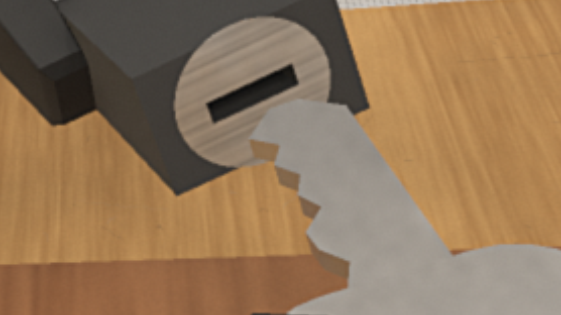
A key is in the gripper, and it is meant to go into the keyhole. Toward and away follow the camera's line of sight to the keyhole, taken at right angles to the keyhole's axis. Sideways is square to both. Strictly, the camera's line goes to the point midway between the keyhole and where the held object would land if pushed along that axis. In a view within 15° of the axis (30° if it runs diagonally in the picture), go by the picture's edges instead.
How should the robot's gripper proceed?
Tilt the key's rear end 11° toward the top of the picture, pivoting on its tip. Shift the key 2.0 mm away from the viewer. Then push it straight in.
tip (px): (286, 113)
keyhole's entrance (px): (252, 93)
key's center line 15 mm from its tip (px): (352, 218)
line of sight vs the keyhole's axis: 31°
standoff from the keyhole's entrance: 9.1 mm
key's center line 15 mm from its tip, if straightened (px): (382, 187)
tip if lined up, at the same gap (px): (299, 130)
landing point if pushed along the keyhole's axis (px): (239, 77)
